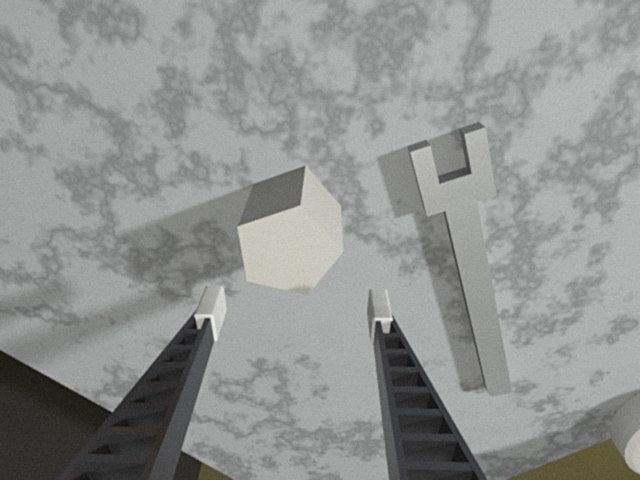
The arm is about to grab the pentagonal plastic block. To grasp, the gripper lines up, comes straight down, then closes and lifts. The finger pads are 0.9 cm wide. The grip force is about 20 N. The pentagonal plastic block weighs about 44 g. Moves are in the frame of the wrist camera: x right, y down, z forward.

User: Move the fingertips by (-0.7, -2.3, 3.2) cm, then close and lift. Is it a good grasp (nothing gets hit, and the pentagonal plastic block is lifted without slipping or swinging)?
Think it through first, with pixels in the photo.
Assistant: Open fingertips: (226, 238) and (345, 240)
Their height above the table: 1.8 cm
Way in: clear.
The fingers overlap it by 2.3 cm from their tips.
Width at the pads: 3.7 cm
Once gripped, the pads press on it about 20° from head-on.
Weight: about 44 g
Center of mass: (291, 228), 0.7 cm horizontally from the middle of where it's gripped
The pads can hold that.
Answer: Yes
